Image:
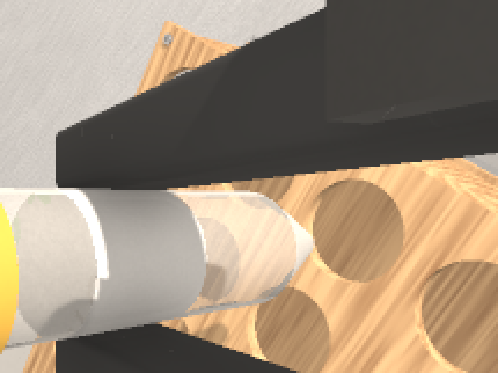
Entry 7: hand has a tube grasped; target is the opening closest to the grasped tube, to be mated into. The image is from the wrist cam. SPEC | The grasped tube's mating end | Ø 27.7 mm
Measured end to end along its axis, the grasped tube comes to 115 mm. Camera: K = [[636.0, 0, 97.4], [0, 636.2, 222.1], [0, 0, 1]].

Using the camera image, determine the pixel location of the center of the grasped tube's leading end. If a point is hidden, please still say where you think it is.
(302, 243)
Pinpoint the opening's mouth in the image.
(351, 231)
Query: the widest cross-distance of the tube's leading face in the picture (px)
25
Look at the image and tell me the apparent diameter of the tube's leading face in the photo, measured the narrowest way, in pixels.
23
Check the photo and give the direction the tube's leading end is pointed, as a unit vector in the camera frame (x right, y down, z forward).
[0.76, -0.02, 0.65]
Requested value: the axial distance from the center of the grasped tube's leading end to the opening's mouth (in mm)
25.3
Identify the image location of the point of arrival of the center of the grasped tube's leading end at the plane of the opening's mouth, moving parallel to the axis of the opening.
(349, 239)
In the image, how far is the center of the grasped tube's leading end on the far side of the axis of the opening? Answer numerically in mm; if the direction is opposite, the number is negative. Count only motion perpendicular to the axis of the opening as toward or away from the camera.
0.8
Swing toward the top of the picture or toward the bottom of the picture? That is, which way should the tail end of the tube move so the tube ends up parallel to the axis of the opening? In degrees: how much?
0°
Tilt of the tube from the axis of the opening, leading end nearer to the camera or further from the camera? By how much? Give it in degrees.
0°
